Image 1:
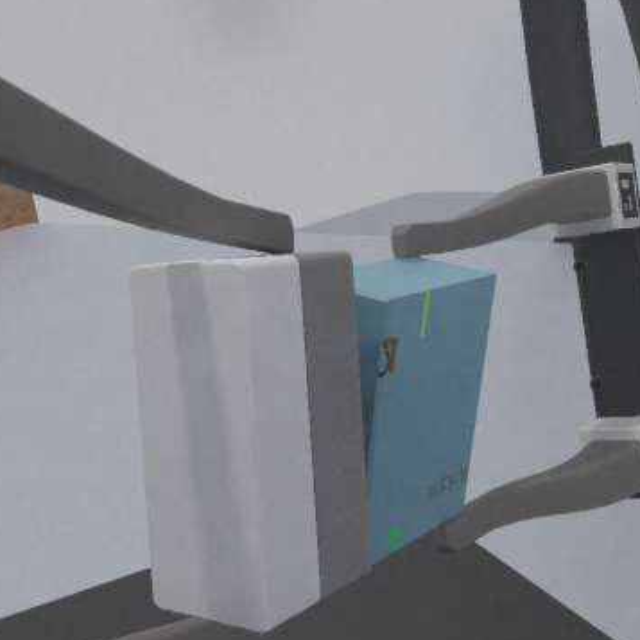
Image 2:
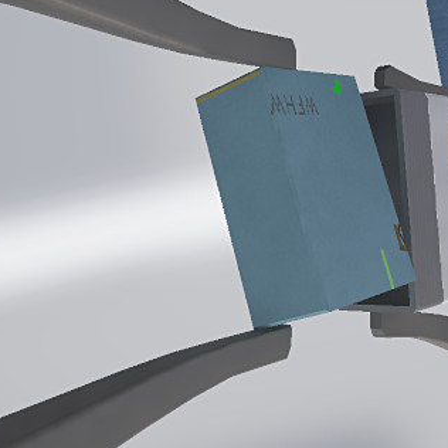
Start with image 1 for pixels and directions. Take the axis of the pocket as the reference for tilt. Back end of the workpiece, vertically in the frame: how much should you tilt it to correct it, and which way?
2°, down
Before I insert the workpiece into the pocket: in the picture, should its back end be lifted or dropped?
Dropped
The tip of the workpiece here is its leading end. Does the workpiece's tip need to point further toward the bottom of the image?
No
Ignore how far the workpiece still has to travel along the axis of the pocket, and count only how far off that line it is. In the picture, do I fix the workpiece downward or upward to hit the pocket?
Fix it upward in the picture.
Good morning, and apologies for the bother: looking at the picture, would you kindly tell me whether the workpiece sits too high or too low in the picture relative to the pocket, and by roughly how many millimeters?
Too low, by 3.4 mm
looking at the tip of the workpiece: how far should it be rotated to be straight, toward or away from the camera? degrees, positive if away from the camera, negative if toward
-3°
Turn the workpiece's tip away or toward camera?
toward
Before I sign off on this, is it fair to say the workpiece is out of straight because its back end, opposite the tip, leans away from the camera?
No
